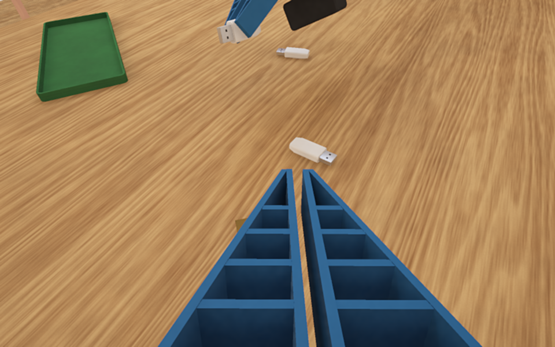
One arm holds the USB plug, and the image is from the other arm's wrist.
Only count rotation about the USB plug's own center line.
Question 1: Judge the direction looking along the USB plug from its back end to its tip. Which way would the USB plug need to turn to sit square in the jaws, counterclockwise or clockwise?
Clockwise
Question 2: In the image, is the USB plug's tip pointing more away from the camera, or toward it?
Toward
